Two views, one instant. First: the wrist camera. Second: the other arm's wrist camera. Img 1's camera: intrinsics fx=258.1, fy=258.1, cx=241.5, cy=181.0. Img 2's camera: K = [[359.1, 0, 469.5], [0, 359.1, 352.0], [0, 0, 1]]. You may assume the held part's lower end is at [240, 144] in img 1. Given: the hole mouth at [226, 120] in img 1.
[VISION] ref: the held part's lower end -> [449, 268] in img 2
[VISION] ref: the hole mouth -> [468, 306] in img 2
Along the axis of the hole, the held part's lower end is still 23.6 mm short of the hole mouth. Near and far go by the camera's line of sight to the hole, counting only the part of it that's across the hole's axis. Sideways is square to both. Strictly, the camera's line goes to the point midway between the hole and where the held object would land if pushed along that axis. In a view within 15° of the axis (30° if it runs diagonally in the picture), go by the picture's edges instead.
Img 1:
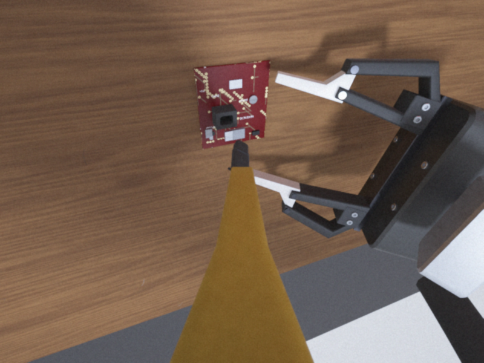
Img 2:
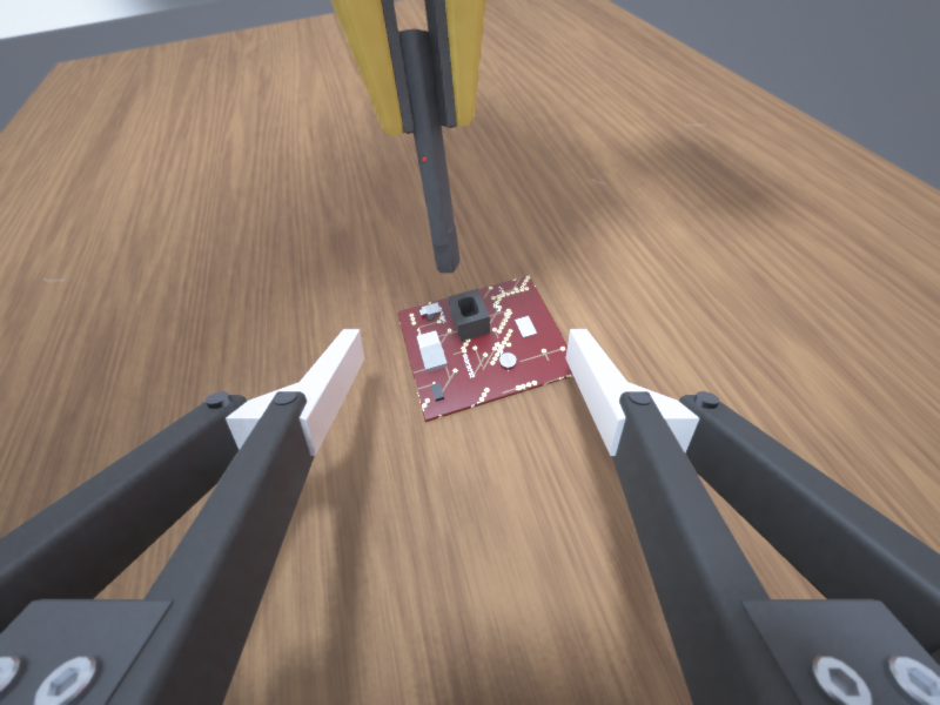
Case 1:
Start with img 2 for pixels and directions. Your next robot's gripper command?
Tilt the held part's back end 21° nearer to the camera, pivoting on its tip. Roll it 31° anticlockwise, as seen from its back end. Move the held part 5 mm to the right and 3 mm further from the camera. Then slide it straight in.
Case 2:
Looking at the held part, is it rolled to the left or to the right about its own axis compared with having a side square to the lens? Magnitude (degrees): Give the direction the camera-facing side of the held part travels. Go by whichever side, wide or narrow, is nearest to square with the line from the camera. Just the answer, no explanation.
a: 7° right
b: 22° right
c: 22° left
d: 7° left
c
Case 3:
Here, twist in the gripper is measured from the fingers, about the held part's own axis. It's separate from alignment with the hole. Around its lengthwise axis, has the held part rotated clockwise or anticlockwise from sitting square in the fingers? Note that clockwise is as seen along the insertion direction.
clockwise
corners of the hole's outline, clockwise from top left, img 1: [220, 117], [233, 115], [233, 123], [220, 125]
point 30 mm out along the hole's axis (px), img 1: [241, 143]
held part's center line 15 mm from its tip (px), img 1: [240, 157]
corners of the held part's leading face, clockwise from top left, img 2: [445, 263], [459, 263], [453, 273], [438, 273]
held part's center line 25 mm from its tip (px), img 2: [436, 185]
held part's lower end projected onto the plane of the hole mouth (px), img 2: [456, 313]
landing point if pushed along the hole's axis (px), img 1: [229, 126]
